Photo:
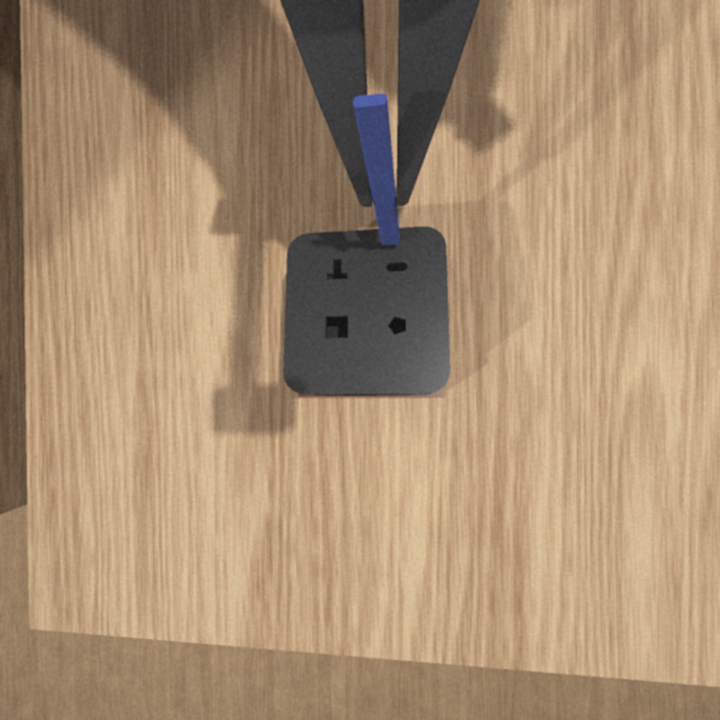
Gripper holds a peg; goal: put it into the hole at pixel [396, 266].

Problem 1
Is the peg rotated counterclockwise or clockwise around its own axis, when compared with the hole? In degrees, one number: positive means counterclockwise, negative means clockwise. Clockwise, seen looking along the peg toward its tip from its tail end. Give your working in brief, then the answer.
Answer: Across its tip, its midline runs from (381, 242) to (400, 241)
Matched to the hole, that would run from (381, 242) to (400, 240)
So it's rolled about 1° clockwise
Answer: -1

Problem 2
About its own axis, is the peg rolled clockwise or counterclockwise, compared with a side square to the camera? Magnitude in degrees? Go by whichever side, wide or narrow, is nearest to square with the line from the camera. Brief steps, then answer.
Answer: Across its tip, its midline runs from (381, 242) to (400, 241)
Square to the camera, that would run from (381, 243) to (399, 239)
So it's rolled about 8° clockwise
Answer: Clockwise, 8 degrees

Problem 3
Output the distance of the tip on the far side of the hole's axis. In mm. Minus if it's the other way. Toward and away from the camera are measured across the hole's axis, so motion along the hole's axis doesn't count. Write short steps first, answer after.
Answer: Tip at (390, 241), hole at (396, 266)
Gap along the axis ≈ 4.9 mm
Pushed straight in, it lands at (391, 246)
Its miss has a component of 20.1 px away from the camera
Scale that way ≈ 2.09 px/mm
Offset = 20.1 / 2.09 = 9.6 mm
Answer: 9.6

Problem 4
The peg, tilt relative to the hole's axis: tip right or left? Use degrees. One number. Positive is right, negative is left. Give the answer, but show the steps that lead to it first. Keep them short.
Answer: Tip at (390, 241)
50 mm back along its center line: (378, 160)
If it were straight, that would be at (383, 159)
The difference has a component of 4.9 px left
At about 3.41 px/mm, that's 4.9 / 3.41 = 1.4 mm
Its tail end leans asin(1.4 / 50) = 2° that way, so its tip points right
Answer: 2

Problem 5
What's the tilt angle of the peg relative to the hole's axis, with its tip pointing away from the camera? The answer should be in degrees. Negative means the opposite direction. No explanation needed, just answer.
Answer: 0

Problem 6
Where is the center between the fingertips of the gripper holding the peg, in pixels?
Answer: (384, 203)

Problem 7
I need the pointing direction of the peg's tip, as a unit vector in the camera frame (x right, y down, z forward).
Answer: [0.14, 0.12, 0.98]

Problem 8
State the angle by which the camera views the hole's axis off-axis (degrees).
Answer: 23 degrees

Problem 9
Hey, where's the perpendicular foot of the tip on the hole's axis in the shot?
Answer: (396, 261)
